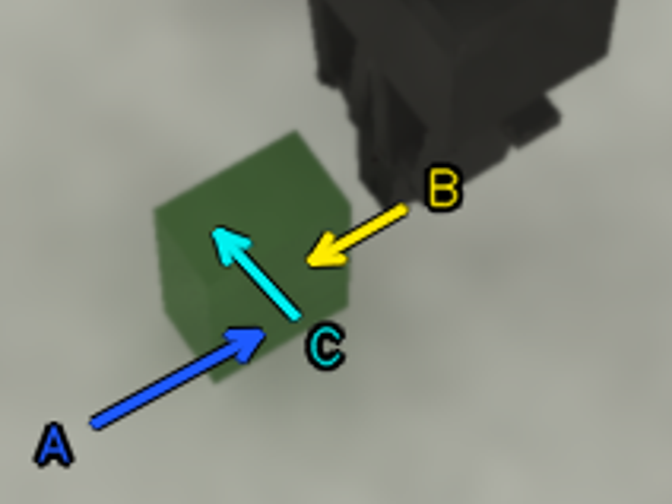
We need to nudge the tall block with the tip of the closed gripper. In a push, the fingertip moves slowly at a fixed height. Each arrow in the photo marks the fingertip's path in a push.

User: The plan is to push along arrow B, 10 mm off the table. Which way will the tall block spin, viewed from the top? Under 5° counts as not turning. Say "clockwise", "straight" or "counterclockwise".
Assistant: straight
